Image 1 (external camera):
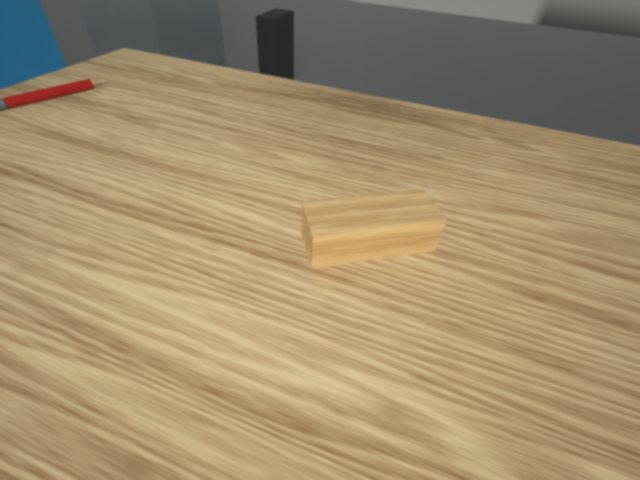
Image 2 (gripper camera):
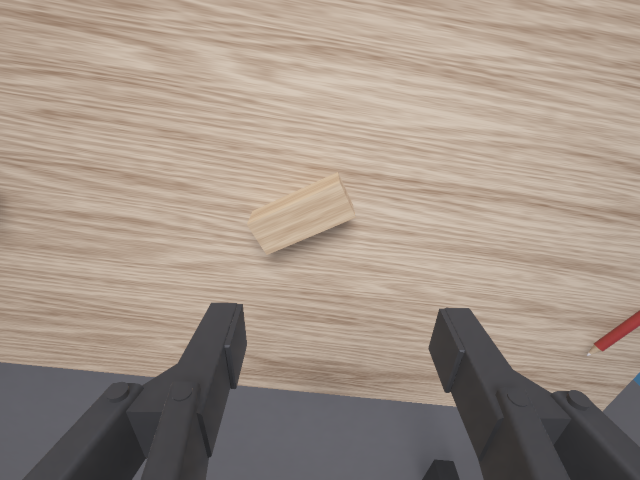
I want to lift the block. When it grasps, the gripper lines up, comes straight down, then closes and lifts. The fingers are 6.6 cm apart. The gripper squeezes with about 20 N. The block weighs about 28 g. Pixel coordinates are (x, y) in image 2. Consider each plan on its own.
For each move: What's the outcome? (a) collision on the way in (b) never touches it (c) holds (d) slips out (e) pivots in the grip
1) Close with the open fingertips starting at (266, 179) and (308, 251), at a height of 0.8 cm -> c
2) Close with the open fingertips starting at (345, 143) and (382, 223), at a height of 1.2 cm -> b
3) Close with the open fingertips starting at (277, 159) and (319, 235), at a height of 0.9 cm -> c
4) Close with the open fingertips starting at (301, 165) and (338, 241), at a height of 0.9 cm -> c
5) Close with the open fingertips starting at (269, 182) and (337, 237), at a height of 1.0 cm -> c
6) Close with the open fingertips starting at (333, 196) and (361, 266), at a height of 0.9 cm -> a
